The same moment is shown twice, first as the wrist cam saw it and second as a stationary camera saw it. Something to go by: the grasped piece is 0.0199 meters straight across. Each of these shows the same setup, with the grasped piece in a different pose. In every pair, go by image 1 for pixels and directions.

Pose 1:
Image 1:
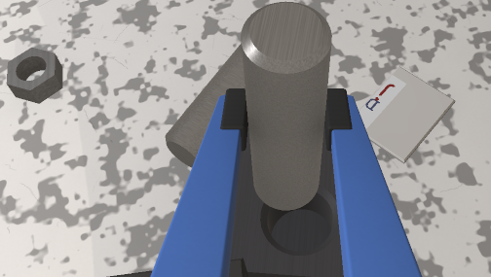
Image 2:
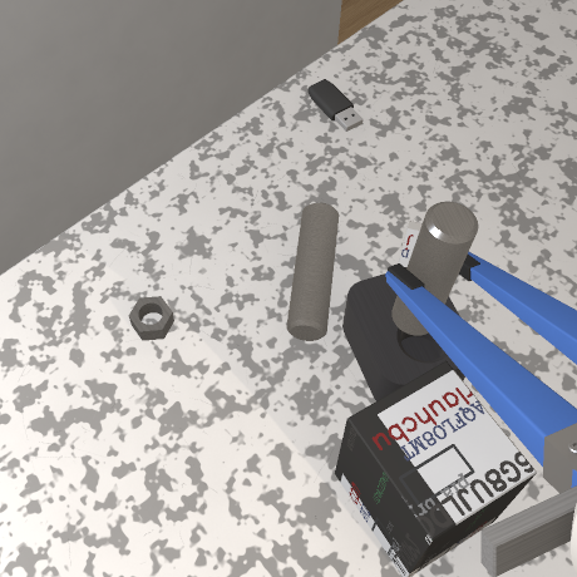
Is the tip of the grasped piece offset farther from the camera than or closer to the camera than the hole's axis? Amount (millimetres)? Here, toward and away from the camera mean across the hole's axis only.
6.9 mm farther
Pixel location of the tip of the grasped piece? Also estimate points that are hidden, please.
(286, 182)
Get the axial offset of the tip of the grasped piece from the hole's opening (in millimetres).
10.8

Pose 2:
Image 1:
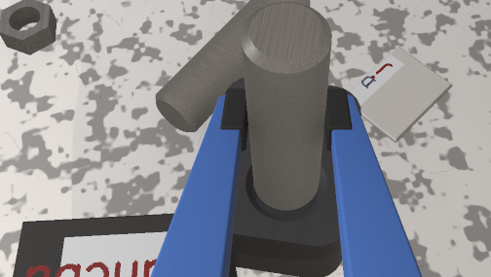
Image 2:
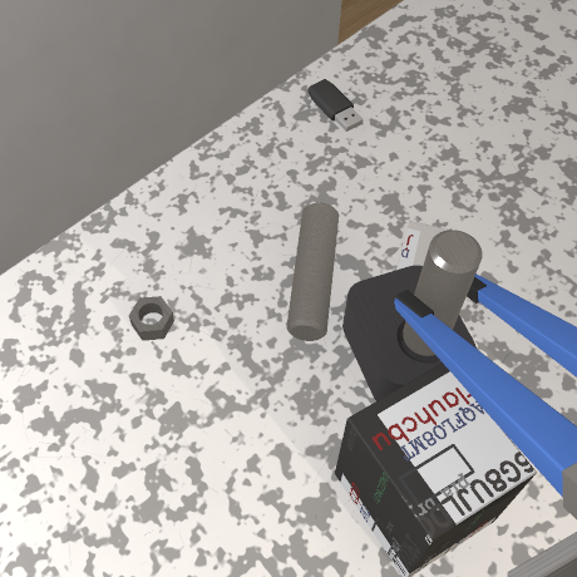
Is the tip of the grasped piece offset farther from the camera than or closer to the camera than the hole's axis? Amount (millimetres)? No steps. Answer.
0.0 mm
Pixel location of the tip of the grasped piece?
(286, 182)
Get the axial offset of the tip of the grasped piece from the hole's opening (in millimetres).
0.1

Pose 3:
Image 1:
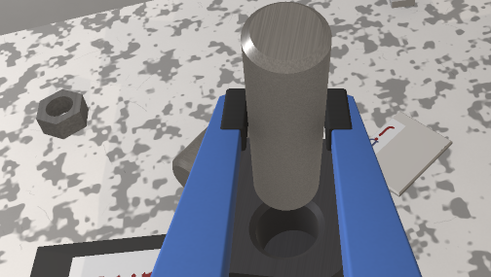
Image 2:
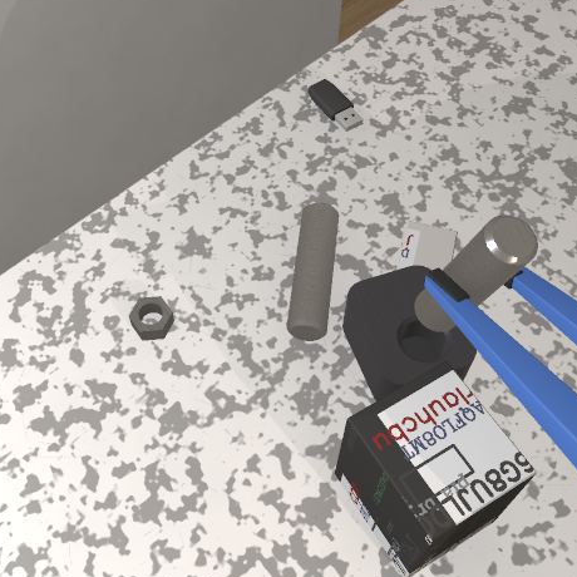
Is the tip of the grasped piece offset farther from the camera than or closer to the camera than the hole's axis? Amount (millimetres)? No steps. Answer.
0.7 mm farther
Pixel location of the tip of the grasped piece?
(286, 182)
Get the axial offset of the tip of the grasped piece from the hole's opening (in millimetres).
21.3

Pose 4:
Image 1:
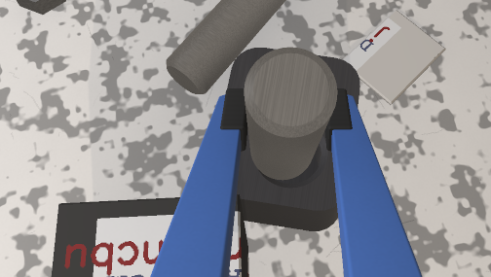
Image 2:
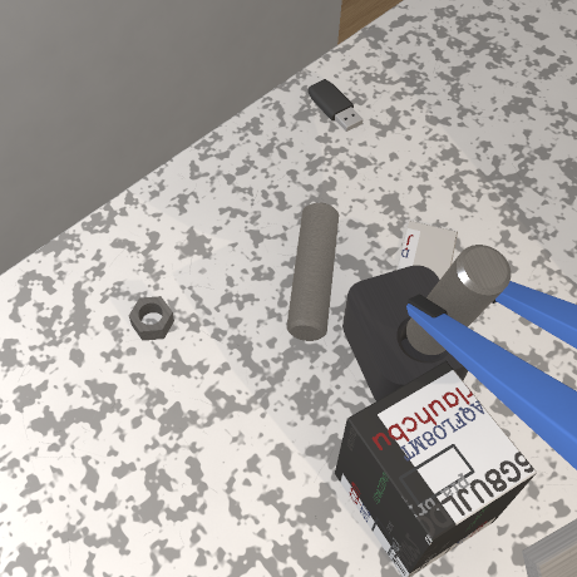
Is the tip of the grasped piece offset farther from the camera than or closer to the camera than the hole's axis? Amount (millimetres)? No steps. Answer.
3.4 mm closer
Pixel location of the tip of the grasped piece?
(282, 149)
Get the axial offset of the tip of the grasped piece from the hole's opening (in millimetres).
11.7
